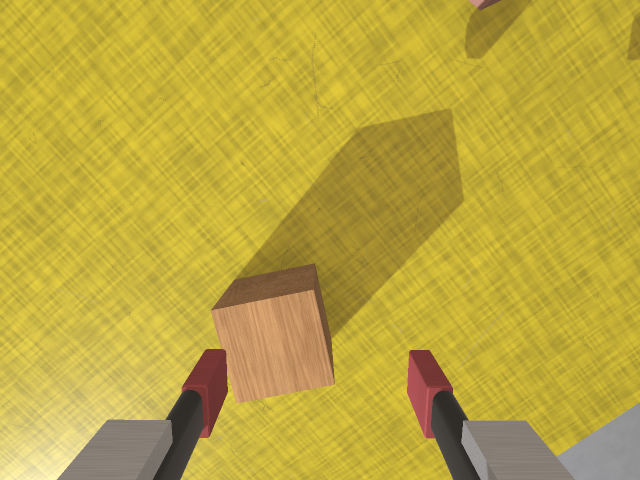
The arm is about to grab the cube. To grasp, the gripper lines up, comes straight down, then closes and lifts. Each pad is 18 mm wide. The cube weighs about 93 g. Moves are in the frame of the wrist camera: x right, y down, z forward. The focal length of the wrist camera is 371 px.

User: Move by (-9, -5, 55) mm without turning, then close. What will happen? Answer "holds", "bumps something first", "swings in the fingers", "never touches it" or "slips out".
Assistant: bumps something first

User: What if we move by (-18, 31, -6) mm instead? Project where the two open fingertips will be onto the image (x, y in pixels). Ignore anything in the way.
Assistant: (178, 452) and (366, 452)

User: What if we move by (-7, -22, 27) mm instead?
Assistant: (226, 307) and (380, 308)

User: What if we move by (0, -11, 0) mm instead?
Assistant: (227, 346) and (407, 347)

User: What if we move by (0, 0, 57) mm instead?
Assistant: (252, 336) and (384, 336)
